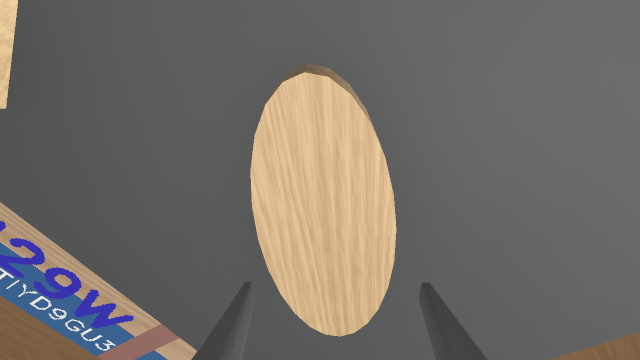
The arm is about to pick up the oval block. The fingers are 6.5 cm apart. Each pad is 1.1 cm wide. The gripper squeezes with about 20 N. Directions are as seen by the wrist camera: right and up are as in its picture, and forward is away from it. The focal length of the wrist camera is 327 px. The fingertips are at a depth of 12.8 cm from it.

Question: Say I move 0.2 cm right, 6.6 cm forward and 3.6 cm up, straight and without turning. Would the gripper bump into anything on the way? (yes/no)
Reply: yes

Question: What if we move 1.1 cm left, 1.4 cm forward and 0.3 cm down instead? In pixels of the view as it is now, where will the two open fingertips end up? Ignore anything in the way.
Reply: [235, 285] and [384, 286]

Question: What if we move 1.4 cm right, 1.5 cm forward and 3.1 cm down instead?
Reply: [292, 347] and [440, 349]

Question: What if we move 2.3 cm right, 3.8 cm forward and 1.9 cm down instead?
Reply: [314, 302] and [443, 303]

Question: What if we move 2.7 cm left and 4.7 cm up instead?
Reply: [185, 169] and [350, 169]

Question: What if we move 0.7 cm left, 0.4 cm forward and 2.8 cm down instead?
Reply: [239, 355] and [399, 356]
